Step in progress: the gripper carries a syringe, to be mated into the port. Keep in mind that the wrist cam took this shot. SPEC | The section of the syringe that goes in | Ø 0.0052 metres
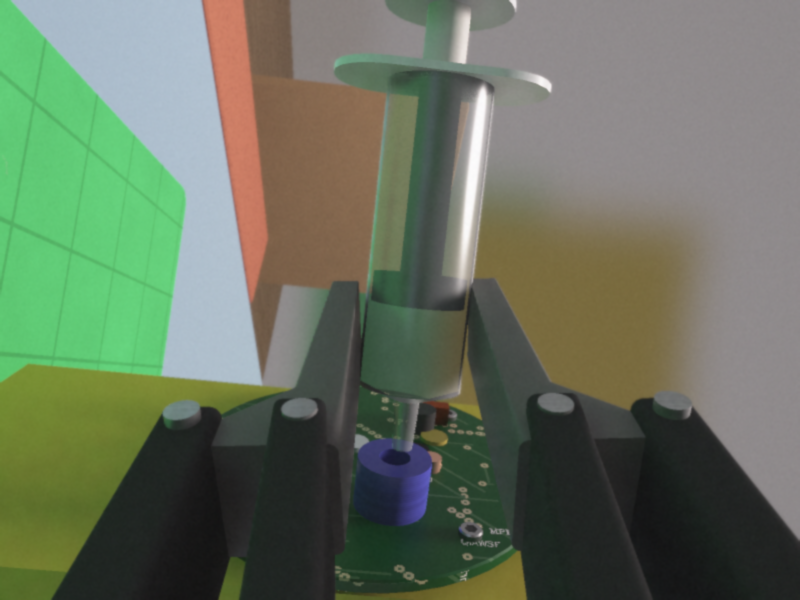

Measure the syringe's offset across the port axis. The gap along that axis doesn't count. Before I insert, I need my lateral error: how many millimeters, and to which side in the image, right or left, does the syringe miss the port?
1 mm, right
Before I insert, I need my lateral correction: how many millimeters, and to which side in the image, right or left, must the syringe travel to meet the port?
1 mm, left
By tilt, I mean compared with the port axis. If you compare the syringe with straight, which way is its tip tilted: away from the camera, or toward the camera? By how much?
Toward the camera, 10.7 degrees
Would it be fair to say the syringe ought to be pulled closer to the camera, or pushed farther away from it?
pushed
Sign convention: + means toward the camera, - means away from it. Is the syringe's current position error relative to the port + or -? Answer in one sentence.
The error is +.
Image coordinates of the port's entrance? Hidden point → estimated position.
(395, 456)
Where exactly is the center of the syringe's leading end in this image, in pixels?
(401, 448)
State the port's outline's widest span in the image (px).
31 px
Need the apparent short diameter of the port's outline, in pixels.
16 px
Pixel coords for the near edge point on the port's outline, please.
(394, 465)
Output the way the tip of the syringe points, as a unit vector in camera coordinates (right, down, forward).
[-0.11, 0.99, 0.09]
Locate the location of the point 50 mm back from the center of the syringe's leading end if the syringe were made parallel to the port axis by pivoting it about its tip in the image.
(430, 212)
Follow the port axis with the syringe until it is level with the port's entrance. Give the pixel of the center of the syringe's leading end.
(400, 460)
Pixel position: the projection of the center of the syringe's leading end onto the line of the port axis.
(396, 445)
